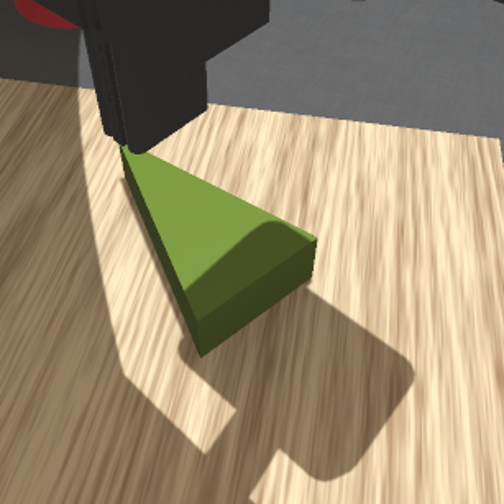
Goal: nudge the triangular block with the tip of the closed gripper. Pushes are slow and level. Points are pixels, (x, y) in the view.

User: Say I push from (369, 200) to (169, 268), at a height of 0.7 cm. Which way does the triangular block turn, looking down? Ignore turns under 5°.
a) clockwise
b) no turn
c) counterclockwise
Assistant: a
